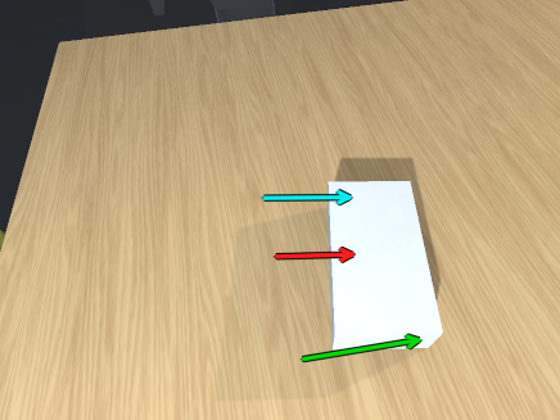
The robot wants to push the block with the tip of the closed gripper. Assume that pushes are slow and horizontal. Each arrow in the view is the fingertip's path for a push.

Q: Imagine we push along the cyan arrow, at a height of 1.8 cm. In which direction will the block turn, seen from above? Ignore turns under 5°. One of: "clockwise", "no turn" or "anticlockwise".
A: clockwise
